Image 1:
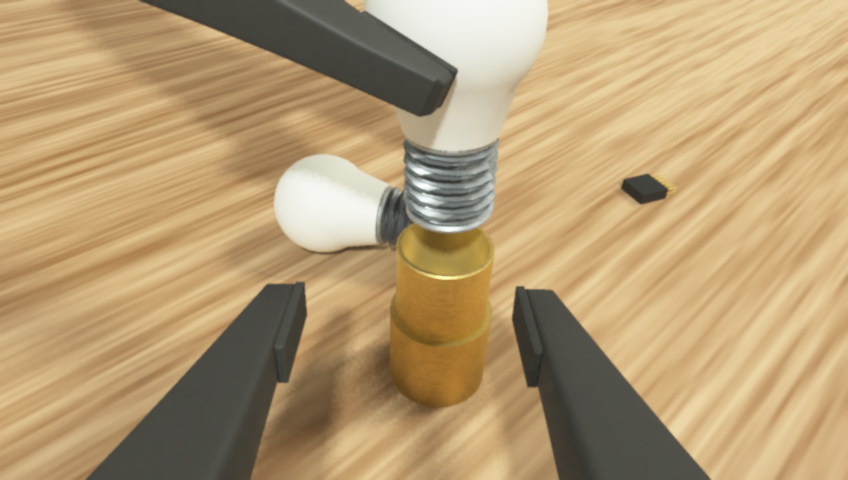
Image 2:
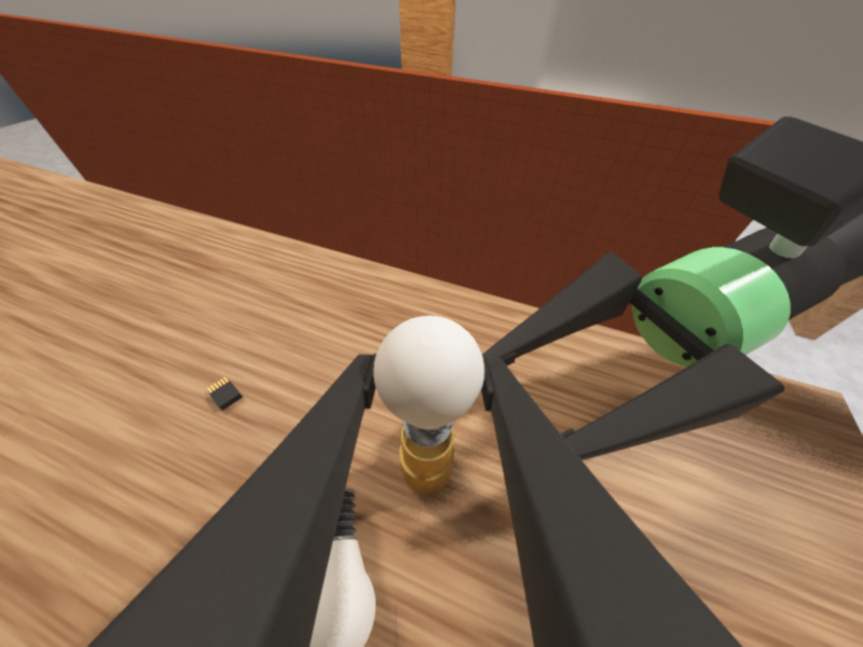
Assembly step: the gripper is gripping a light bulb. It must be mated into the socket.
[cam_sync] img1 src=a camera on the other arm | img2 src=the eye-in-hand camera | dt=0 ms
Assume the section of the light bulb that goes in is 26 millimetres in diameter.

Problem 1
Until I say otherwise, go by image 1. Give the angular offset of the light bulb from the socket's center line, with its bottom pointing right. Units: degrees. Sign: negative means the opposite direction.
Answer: 2

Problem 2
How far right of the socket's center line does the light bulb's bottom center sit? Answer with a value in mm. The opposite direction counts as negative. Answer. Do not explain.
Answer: 0

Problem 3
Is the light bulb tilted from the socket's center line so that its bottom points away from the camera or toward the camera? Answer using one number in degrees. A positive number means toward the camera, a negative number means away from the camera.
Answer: 1

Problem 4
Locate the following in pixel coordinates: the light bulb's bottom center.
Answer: (448, 209)

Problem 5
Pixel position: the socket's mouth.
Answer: (445, 245)

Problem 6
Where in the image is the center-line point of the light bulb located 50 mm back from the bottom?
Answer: (454, 34)

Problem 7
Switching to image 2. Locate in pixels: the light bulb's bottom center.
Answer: (427, 423)

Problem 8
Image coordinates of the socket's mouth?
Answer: (427, 434)

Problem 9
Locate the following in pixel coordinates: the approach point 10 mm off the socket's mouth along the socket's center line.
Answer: (427, 426)

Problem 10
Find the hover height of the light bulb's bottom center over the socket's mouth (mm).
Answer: 13 mm

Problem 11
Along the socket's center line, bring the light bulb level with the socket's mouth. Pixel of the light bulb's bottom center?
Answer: (427, 433)

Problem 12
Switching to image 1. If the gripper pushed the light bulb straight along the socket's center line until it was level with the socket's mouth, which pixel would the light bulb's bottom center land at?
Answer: (446, 245)
